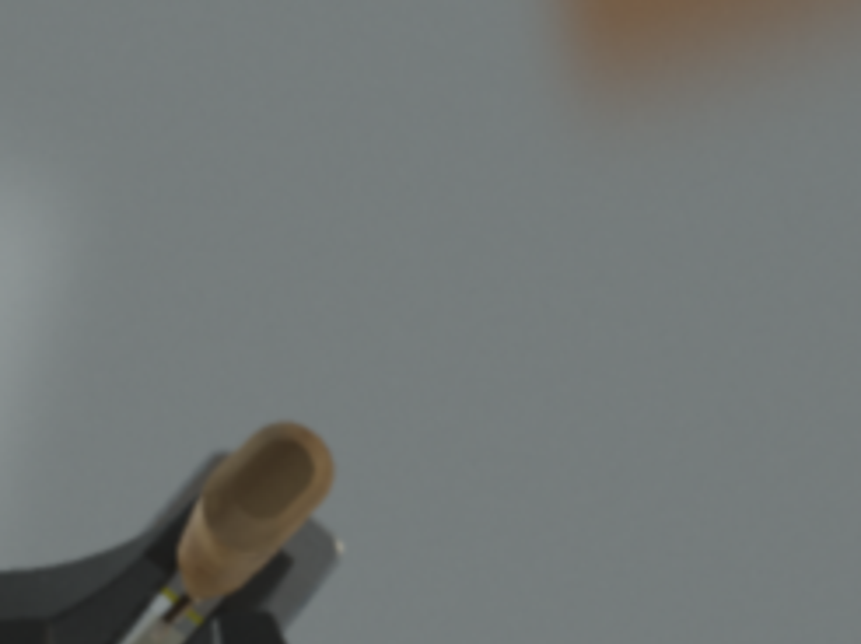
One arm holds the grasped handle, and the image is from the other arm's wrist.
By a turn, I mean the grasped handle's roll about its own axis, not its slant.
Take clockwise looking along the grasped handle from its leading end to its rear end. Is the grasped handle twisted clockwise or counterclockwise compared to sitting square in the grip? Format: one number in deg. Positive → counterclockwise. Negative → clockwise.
-5
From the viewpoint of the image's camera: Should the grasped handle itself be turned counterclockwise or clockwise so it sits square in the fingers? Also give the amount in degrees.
Counterclockwise, 5 deg
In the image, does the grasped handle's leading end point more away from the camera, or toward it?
Toward
